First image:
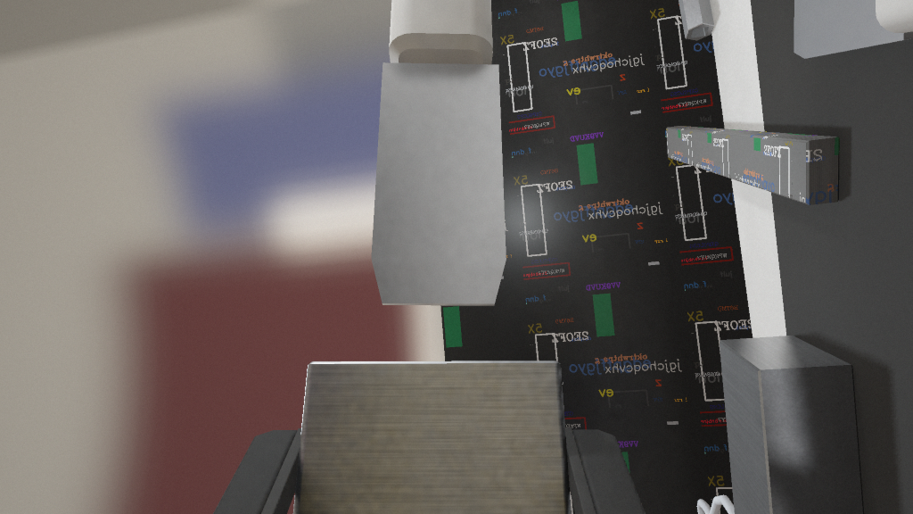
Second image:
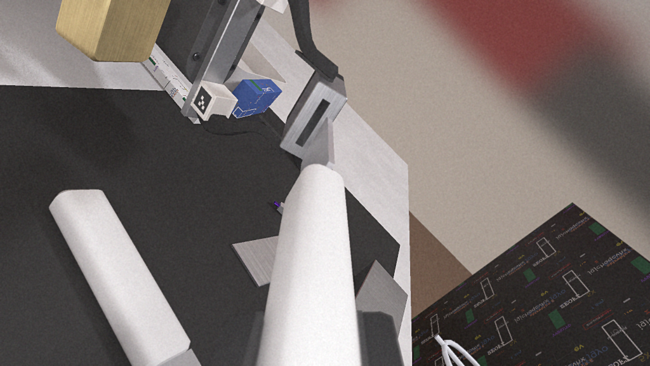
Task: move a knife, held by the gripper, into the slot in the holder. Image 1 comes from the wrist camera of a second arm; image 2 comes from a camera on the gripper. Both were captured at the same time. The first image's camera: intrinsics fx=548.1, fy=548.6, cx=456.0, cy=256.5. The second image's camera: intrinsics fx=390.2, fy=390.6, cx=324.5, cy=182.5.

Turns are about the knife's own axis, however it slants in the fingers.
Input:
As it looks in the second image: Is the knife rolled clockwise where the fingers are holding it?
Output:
Yes
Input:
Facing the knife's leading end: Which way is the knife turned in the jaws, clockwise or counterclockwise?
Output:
Counterclockwise
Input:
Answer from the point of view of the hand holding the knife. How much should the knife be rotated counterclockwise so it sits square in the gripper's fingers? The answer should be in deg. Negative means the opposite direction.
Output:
30
